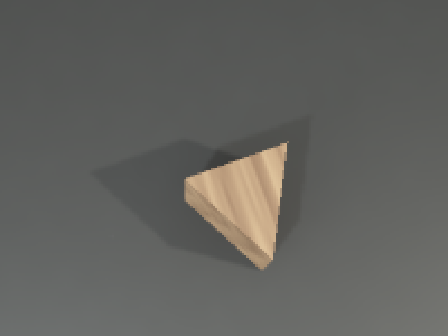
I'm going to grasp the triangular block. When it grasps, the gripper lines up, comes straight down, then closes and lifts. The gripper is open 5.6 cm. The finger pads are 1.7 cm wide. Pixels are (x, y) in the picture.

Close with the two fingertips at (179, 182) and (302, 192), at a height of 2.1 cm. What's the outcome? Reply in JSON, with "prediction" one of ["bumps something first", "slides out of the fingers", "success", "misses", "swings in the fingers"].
{"prediction": "success"}
